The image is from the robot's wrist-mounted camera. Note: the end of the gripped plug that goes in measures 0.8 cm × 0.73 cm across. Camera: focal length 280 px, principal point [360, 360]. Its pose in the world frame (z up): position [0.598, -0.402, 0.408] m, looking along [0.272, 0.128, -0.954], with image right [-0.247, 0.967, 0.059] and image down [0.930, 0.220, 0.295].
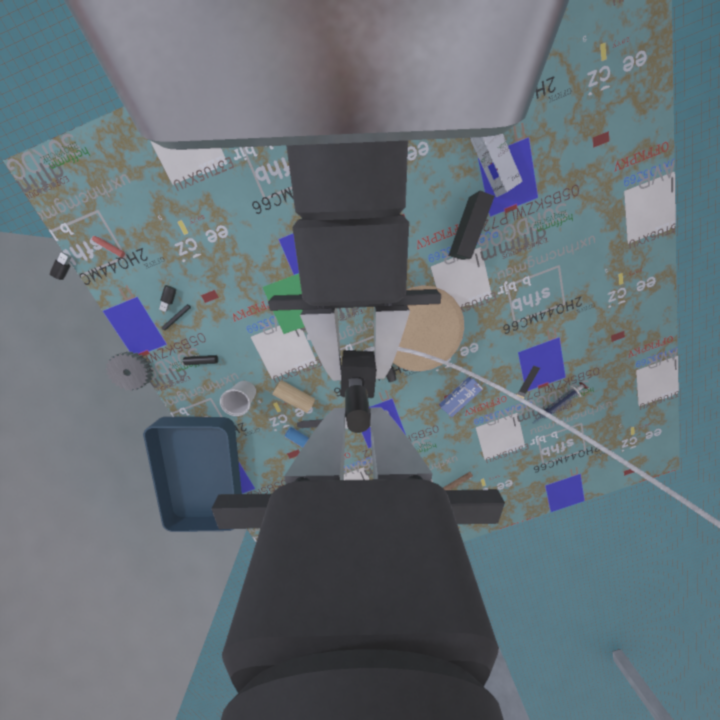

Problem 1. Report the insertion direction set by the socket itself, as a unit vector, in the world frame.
[-0.17, 0.00, -0.99]
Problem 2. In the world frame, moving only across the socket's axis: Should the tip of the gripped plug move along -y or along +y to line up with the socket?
+y
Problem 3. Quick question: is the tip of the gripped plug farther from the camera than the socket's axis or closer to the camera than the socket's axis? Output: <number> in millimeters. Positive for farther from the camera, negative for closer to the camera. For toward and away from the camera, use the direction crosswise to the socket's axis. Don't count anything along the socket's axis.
-0.7
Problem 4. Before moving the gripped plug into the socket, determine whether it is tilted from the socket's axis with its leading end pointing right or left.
Left
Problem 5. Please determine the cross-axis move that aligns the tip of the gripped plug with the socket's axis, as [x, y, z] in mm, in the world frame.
[0.3, 1.6, -0.1]
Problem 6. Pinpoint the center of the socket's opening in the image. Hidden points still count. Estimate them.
[358, 383]
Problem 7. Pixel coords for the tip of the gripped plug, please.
[355, 384]
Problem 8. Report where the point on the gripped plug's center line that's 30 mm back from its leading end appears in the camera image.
[358, 416]
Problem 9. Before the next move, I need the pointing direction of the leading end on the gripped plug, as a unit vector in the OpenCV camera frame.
[-0.05, -0.45, 0.89]
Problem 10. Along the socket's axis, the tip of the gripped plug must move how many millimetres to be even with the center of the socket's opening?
2.1 mm
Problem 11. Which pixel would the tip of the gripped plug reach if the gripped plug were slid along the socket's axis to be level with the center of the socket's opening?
[355, 382]
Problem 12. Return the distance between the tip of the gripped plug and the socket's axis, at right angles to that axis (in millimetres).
1.6 mm
